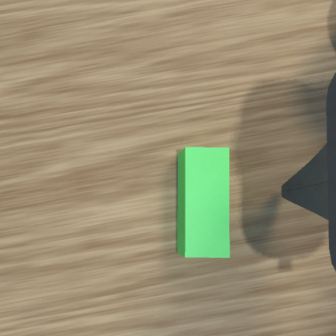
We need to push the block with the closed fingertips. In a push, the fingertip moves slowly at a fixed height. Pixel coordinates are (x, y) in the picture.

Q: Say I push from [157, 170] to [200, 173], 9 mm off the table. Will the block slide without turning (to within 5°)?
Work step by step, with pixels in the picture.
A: In the picture, it goes mostly right.
The center of mass is at [202, 202].
The push's line passes above the center of mass.
Pushing right, above the center of mass, turns it clockwise.
Answer: No.
